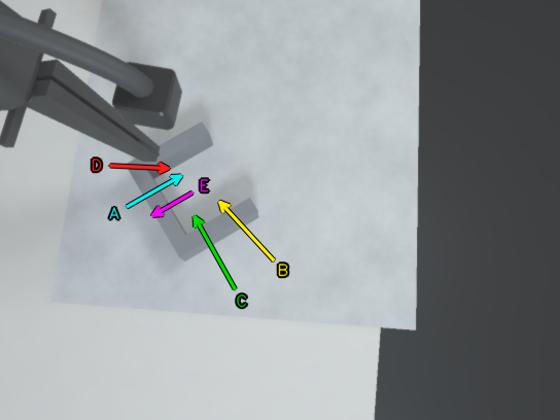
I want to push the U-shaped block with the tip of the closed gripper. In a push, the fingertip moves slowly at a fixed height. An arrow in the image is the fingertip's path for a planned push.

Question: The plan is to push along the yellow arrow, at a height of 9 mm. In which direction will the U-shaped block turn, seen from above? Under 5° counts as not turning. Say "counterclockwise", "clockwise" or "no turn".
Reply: counterclockwise
